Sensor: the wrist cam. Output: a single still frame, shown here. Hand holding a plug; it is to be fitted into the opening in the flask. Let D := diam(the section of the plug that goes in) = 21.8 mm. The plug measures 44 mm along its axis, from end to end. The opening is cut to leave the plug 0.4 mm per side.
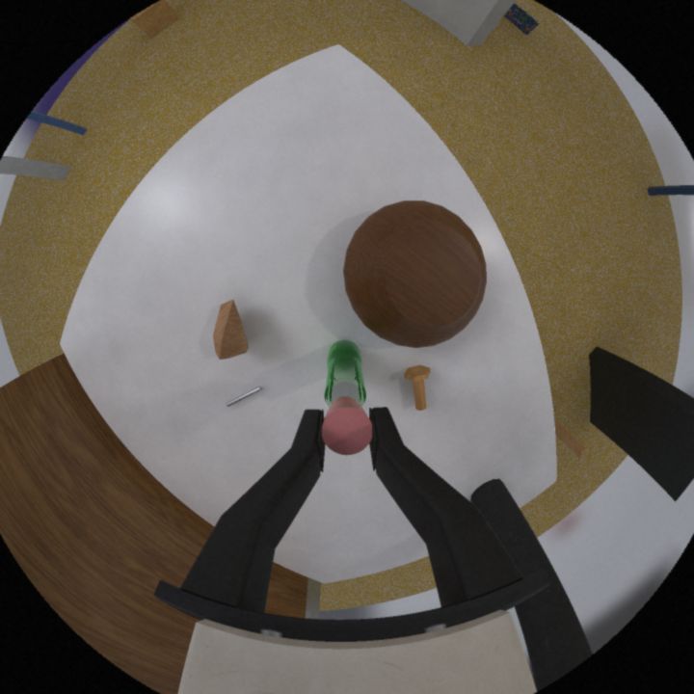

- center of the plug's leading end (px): (344, 409)
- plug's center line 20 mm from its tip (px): (345, 418)
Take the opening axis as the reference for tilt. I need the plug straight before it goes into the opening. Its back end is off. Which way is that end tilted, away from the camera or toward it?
Toward the camera.
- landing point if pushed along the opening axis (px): (344, 395)
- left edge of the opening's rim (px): (329, 396)
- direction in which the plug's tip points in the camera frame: [-0.03, 0.02, 1.00]
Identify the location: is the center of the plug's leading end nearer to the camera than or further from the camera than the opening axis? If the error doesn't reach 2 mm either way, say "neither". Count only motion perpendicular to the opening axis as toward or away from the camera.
neither
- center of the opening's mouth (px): (345, 396)
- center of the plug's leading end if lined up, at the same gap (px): (345, 410)
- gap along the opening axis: 17 mm
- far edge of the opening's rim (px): (345, 410)
